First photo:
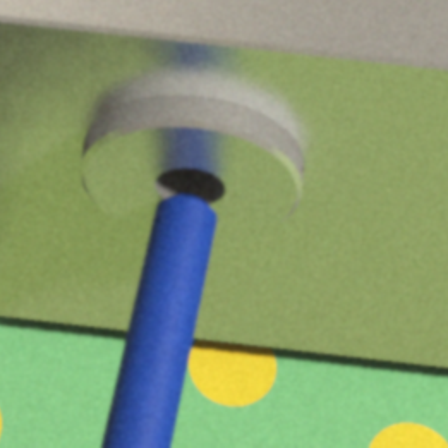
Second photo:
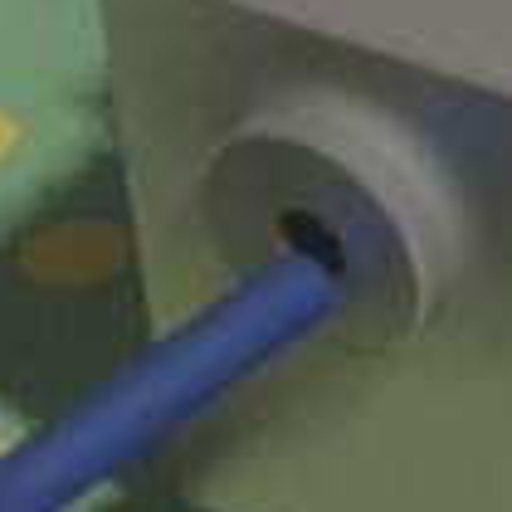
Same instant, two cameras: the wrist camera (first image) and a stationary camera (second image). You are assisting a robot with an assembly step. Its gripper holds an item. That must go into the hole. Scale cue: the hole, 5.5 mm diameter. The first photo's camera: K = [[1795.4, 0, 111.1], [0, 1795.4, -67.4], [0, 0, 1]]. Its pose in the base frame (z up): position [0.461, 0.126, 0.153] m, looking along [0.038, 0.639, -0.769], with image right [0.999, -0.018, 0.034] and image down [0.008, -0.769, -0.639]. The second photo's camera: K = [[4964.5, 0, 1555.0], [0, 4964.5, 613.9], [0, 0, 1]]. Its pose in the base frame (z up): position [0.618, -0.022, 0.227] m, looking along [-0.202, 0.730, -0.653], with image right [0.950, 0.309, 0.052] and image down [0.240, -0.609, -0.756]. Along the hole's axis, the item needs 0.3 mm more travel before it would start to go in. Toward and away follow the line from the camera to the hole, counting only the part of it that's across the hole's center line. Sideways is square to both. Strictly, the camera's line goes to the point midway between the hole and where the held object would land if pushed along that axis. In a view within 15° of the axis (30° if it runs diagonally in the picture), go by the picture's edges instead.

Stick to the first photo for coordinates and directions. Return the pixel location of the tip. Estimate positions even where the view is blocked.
(187, 206)
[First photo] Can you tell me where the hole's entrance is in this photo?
(190, 187)
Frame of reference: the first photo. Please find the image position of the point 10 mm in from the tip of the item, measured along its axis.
(163, 319)
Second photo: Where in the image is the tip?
(311, 279)
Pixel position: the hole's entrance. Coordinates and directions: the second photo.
(310, 246)
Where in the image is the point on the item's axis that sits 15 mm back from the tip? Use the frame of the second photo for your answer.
(147, 398)
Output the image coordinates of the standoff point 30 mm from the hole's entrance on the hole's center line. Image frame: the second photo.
(9, 507)
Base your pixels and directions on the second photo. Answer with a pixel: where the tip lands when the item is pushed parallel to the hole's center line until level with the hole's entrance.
(314, 276)
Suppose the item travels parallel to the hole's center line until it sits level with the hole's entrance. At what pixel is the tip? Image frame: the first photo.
(188, 203)
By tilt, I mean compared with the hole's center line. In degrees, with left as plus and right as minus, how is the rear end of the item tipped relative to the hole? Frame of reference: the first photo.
+6°
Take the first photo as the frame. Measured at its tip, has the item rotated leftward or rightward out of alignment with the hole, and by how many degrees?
Rightward, 6°
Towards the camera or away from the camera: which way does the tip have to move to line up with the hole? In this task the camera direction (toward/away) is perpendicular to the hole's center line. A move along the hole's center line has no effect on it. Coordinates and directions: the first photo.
Towards
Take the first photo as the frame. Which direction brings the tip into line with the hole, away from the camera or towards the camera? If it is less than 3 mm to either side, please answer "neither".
neither
